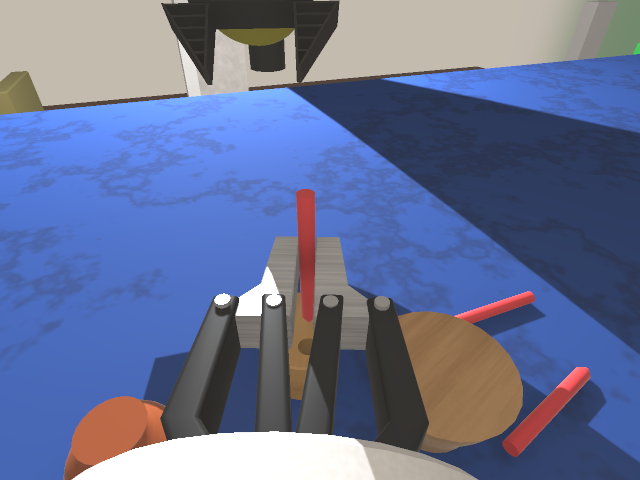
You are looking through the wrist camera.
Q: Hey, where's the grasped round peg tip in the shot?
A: (309, 320)
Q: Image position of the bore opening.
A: (308, 346)
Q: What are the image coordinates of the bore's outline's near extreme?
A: (308, 355)
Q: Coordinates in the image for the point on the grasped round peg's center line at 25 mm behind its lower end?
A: (307, 275)
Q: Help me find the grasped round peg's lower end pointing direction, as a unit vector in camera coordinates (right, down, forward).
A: [0.00, 0.82, 0.57]
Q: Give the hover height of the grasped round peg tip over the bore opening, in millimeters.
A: 7.3 mm
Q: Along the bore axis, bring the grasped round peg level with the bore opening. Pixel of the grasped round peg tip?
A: (309, 331)
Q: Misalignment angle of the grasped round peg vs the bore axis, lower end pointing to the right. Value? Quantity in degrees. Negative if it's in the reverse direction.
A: +1
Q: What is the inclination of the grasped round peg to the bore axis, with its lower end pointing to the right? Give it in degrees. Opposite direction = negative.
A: +1
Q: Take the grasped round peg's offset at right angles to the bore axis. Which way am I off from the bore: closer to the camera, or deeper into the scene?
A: Deeper into the scene.
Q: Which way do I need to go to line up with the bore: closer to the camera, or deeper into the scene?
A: Closer to the camera.
